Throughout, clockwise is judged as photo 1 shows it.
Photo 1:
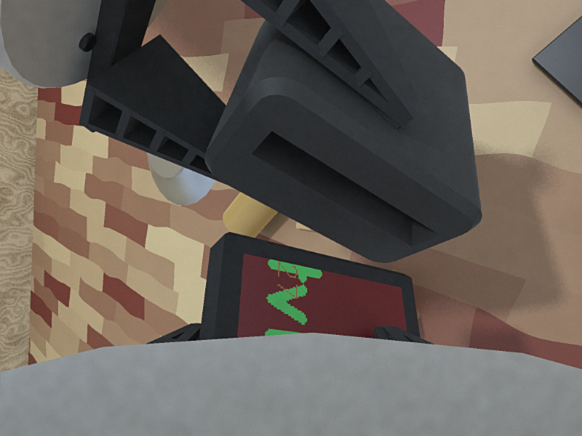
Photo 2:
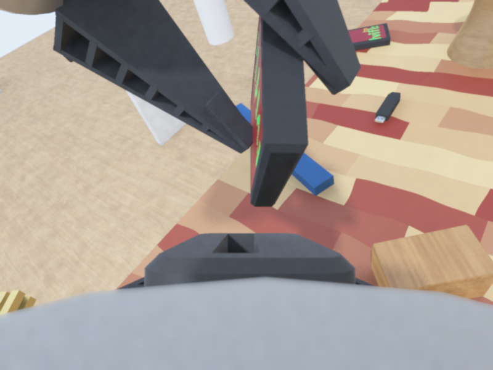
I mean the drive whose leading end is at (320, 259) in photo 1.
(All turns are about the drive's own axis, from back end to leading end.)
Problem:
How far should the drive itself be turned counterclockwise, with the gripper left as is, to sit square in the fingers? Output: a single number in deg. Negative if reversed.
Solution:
30.0
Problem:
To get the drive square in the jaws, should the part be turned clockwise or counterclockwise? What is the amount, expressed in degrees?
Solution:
30.0 degrees counterclockwise
